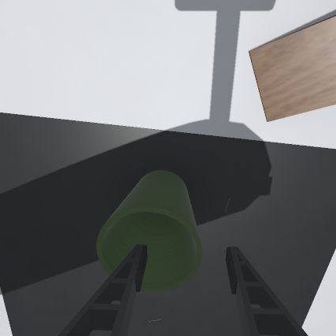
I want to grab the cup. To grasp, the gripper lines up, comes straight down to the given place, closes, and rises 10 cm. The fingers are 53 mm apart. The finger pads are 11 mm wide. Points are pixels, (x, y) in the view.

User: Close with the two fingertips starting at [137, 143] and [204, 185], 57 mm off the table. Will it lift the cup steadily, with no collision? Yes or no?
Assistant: No
